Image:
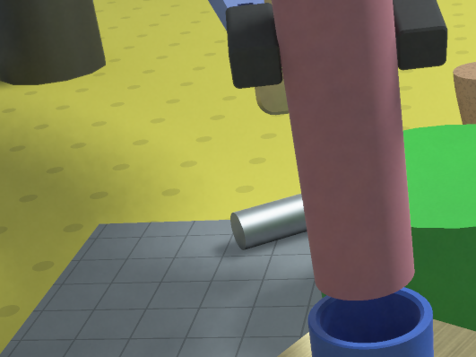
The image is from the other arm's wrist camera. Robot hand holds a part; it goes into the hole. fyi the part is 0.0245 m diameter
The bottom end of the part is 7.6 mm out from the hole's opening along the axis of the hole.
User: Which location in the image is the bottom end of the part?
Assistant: [364, 274]
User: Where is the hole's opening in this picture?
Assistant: [369, 313]
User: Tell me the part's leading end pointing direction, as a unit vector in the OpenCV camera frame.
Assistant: [0.12, 0.83, 0.55]
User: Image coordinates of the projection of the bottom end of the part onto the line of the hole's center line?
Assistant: [367, 286]
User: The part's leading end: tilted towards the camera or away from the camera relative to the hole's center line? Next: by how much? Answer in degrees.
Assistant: 0 degrees
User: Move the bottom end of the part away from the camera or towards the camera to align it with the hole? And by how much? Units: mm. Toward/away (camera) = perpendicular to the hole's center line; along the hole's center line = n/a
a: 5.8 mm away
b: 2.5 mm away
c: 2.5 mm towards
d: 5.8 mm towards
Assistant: d
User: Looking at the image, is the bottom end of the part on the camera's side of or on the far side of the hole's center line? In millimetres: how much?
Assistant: Far side, 5.8 mm
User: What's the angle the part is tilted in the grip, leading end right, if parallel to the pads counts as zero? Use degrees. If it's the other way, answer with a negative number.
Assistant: 2
